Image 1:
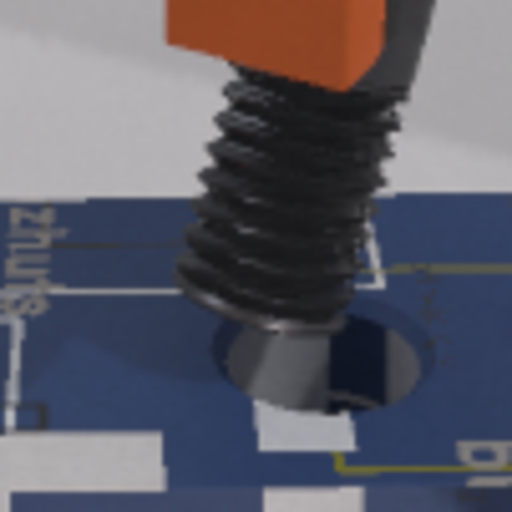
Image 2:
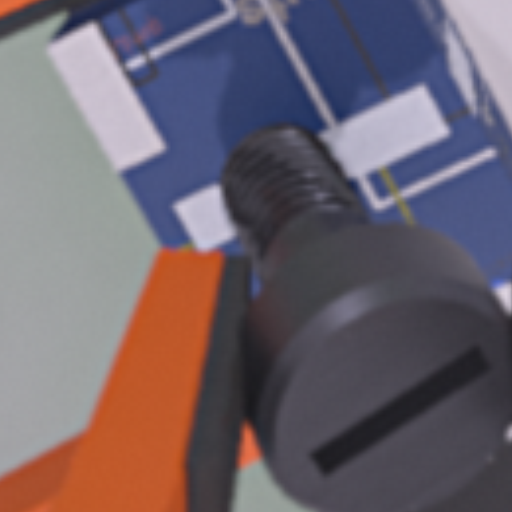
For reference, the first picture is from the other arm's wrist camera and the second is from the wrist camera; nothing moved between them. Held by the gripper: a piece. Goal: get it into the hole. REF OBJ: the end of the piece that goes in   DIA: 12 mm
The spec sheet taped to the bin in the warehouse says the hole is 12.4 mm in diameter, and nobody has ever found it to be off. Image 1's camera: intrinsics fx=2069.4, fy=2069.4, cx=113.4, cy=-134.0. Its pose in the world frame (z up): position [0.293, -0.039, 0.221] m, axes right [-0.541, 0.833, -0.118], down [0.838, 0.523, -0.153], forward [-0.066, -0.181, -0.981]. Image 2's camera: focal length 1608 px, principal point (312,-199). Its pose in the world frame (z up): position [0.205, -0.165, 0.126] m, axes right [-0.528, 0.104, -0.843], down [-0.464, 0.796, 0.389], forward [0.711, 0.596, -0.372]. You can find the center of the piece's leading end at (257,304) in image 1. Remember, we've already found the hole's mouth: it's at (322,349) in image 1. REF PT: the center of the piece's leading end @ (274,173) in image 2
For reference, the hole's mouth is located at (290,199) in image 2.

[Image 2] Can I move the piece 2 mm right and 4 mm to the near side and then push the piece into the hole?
Not yet. That move goes the wrong way. Tilt the piece's back end 20° left and 5° to the near side, pivoting on its tip. Move the piece 2 mm right and 4 mm to the far side. Then guide it straight in.

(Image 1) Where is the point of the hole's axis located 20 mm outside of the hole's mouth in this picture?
(327,67)

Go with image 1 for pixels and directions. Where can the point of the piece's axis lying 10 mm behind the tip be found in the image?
(297,156)

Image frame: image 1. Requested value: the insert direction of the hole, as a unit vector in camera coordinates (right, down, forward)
[0.02, 0.94, 0.33]

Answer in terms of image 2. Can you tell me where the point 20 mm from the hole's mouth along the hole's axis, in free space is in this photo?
(276,293)

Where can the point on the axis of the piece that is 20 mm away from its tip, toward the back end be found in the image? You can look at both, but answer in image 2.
(336,288)

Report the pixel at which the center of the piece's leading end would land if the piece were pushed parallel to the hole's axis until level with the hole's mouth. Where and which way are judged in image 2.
(277,161)

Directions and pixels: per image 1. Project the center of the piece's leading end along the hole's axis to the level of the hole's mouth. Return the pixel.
(257,344)

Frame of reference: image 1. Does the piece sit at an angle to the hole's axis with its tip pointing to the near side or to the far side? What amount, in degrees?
15° to the near side

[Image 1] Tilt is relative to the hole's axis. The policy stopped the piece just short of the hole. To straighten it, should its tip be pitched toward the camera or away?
Its tip should be pitched away from the camera.

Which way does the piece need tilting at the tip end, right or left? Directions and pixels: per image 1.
Right

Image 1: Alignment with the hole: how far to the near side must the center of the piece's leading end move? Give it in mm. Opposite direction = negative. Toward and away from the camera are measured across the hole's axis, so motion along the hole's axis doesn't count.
0
